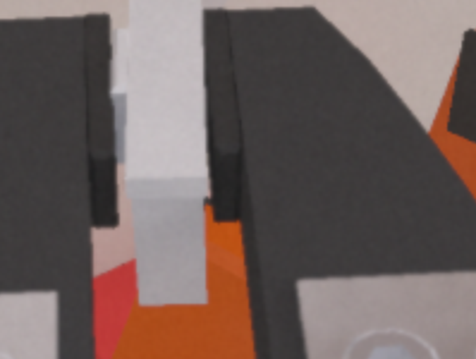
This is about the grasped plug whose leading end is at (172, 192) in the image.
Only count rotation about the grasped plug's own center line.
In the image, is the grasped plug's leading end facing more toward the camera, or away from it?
away

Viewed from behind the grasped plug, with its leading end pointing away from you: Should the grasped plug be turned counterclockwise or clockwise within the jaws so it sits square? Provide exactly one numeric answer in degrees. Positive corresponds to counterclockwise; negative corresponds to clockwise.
3
